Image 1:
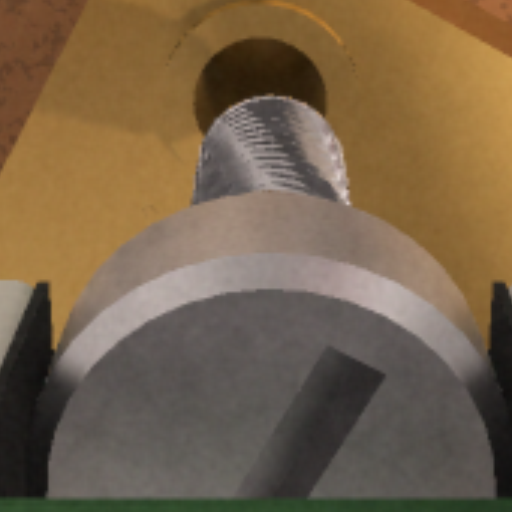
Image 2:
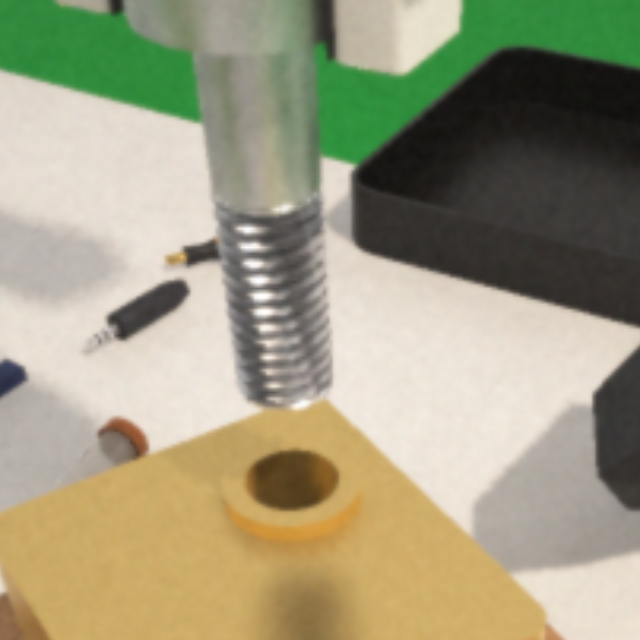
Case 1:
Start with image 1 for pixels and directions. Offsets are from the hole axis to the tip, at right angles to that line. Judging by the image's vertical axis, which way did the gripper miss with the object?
Down
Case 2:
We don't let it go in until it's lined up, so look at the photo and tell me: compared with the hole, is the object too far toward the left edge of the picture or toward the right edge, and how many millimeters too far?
Toward the right edge, 1.7 mm
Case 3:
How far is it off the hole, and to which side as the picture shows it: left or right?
1.7 mm to the right
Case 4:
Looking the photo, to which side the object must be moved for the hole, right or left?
Left
